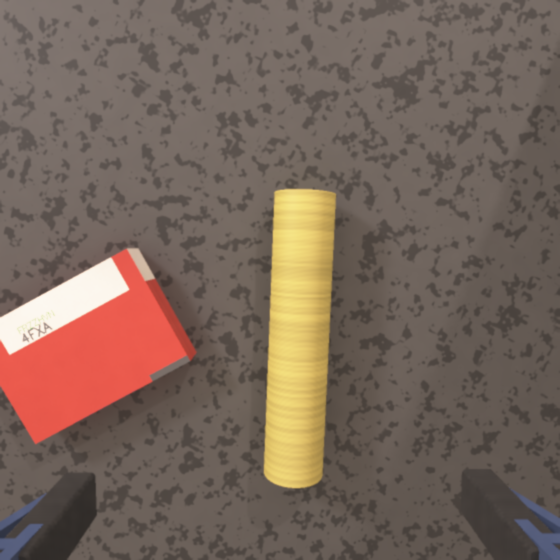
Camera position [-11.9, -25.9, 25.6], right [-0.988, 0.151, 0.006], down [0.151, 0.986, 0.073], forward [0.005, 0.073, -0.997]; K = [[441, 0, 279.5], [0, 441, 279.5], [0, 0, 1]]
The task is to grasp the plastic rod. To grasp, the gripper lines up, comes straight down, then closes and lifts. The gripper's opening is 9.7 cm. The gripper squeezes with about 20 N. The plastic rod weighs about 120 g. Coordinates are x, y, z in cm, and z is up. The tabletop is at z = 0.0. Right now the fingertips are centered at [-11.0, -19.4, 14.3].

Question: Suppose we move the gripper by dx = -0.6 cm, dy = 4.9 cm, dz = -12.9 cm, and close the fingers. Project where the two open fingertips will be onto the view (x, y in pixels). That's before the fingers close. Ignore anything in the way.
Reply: [216, 448] and [387, 446]

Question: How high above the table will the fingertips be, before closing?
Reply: 1.3 cm

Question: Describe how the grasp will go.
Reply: It's held firmly, and lifts cleanly.
